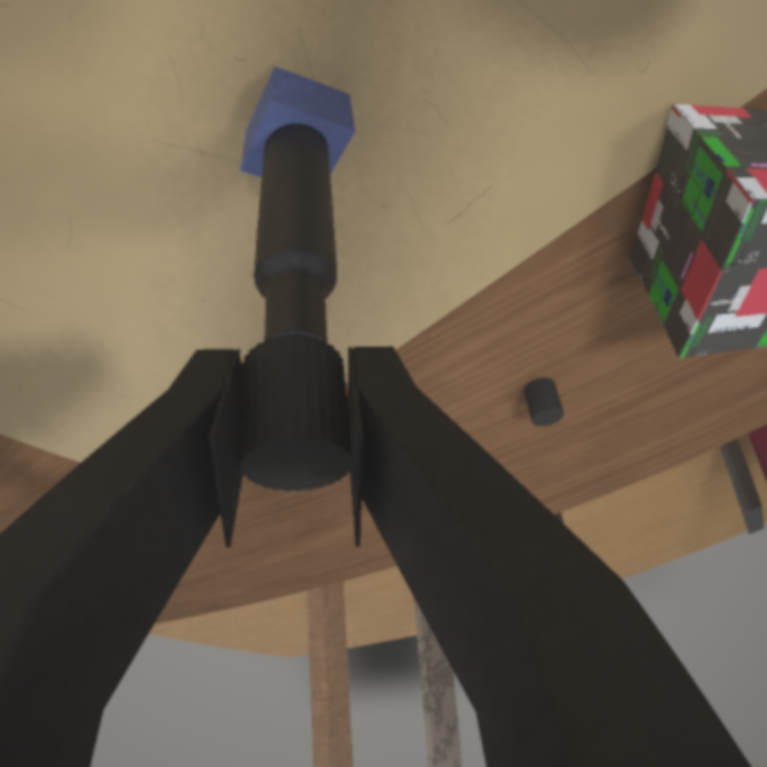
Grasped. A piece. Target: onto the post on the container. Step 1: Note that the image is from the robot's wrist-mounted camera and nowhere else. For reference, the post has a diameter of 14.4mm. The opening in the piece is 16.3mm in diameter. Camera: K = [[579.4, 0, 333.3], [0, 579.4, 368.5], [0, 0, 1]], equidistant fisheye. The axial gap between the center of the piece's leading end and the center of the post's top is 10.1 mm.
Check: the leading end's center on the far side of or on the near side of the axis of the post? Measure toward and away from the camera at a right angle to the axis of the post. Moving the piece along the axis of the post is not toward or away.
near side

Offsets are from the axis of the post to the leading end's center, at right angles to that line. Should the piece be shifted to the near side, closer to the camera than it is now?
No

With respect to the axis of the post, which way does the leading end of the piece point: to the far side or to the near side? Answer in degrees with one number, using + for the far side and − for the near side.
1

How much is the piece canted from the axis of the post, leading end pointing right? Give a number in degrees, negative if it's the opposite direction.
-1
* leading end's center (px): [292, 367]
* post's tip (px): [295, 350]
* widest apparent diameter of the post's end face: 65 px
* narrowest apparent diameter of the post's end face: 40 px
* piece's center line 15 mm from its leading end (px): [295, 431]
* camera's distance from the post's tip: 12.8 cm
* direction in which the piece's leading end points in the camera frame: [-0.07, -0.80, 0.60]
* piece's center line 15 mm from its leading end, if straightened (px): [293, 432]
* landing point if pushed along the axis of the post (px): [292, 329]
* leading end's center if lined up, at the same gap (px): [296, 388]
